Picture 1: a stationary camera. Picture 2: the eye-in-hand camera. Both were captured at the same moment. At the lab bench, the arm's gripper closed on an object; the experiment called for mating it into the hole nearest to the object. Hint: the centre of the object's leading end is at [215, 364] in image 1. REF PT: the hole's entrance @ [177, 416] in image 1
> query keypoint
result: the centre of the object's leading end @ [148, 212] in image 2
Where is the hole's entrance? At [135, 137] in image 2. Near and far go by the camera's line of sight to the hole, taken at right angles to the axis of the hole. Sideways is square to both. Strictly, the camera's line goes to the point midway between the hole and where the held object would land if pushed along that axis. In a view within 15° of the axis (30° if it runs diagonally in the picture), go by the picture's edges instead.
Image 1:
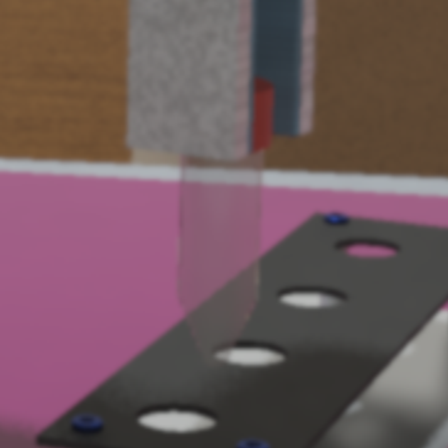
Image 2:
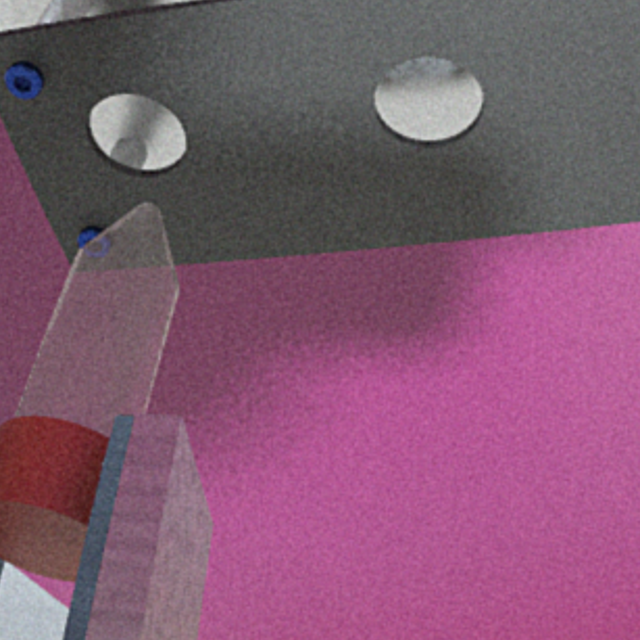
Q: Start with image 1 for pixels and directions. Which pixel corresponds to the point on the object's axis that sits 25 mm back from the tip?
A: [220, 194]

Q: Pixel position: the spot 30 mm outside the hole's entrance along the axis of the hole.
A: [183, 213]

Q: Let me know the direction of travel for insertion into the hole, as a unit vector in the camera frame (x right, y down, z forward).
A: [-0.01, 0.97, 0.24]

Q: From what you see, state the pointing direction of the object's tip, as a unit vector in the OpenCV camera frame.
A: [-0.01, 0.97, 0.25]

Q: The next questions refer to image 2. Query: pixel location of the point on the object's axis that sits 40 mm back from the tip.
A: [44, 536]

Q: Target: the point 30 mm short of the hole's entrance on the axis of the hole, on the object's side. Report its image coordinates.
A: [60, 336]

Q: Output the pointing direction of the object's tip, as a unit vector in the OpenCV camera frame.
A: [0.03, -0.61, 0.79]

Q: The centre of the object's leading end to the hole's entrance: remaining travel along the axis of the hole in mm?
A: 7.9 mm

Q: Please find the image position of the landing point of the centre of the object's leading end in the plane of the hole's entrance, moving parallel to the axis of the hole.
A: [163, 167]

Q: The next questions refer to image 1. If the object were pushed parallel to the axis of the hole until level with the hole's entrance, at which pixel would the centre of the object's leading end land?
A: [213, 417]

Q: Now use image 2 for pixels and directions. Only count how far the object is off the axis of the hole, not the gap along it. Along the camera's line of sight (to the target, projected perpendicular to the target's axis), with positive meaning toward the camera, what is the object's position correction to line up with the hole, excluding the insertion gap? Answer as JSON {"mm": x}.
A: {"mm": 2.8}

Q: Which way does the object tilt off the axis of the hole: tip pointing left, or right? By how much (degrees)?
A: right, 0.5 deg

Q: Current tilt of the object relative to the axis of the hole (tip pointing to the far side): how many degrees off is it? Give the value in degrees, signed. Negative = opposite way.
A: -0.8
